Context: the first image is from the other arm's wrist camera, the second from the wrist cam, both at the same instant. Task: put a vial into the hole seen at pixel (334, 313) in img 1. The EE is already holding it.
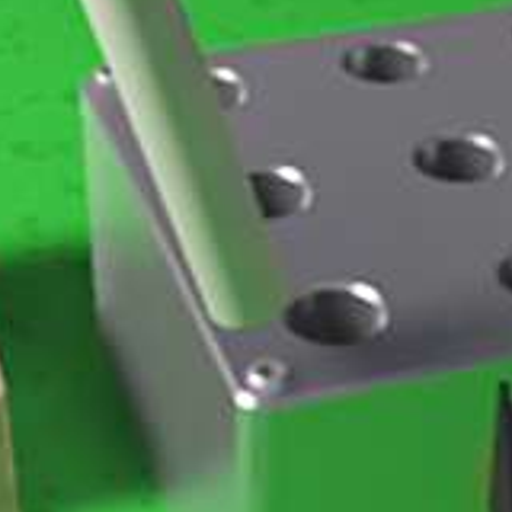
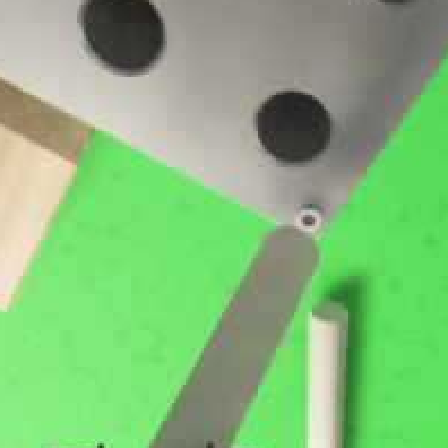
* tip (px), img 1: (252, 306)
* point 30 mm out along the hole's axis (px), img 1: (339, 143)
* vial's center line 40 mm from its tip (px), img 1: (154, 57)
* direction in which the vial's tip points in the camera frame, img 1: [0.29, 0.80, 0.52]
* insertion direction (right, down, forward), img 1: [-0.02, 0.79, 0.61]
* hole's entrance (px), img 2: (293, 129)
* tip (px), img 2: (293, 247)
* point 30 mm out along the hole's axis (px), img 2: (287, 207)
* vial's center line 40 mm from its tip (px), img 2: (217, 394)
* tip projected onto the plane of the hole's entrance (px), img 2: (295, 217)
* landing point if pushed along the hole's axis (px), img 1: (252, 371)
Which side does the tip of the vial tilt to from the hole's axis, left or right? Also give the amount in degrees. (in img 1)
right, 18 degrees
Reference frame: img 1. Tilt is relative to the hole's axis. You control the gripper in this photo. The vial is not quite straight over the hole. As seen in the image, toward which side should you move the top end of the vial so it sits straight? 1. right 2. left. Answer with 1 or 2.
1
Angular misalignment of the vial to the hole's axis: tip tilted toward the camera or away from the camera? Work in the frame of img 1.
toward
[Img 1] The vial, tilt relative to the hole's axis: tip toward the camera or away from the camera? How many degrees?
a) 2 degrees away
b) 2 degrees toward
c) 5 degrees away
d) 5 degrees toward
d
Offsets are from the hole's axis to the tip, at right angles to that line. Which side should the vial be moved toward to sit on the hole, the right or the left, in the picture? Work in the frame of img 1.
right
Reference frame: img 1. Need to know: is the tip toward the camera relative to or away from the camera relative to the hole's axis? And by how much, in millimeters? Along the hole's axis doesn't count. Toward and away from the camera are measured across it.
toward, 14 mm
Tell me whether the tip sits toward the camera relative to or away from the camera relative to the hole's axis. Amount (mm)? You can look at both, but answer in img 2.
away, 19 mm
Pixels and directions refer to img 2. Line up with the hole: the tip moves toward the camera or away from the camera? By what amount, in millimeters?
toward, 19 mm
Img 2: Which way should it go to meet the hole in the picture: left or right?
Left
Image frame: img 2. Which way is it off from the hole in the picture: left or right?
Right
